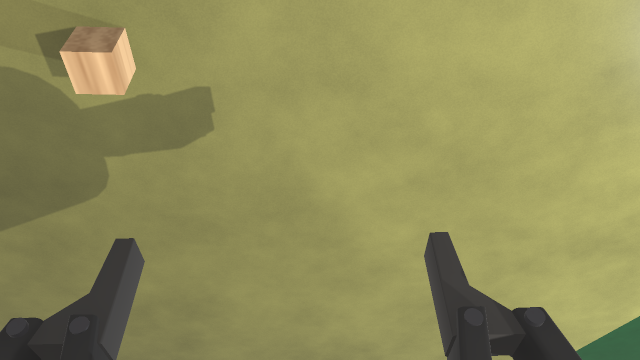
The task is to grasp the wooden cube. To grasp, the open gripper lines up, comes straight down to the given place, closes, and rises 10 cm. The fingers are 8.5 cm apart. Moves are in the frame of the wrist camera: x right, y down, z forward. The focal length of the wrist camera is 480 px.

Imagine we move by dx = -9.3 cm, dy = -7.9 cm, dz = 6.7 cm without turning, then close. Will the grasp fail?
No.

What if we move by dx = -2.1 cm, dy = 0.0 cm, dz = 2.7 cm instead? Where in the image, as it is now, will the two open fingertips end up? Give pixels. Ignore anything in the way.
(107, 239) and (349, 234)

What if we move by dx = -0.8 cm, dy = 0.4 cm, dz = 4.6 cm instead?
(162, 242) and (379, 238)

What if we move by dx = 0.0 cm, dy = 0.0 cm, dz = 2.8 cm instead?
(169, 238) and (409, 234)

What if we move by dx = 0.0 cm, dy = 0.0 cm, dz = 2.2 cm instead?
(163, 241) and (412, 236)

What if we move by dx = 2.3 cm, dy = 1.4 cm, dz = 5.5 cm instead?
(247, 264) and (453, 260)

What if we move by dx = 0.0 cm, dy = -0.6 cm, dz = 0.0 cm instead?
(139, 229) and (426, 223)

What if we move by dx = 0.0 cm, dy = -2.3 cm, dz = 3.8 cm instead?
(177, 173) and (404, 169)
